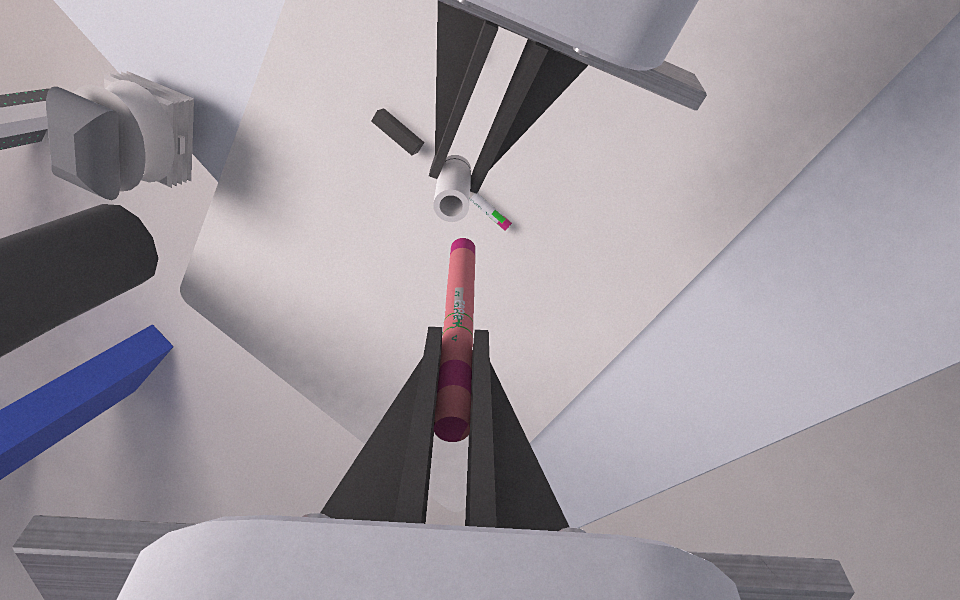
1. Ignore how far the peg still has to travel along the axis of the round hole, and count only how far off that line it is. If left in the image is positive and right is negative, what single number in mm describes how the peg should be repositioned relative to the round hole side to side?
+4.8 mm
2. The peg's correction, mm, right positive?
-4.8 mm
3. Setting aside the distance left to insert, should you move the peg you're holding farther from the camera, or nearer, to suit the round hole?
Nearer
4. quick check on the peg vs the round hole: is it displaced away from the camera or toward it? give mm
away from the camera, 1.3 mm
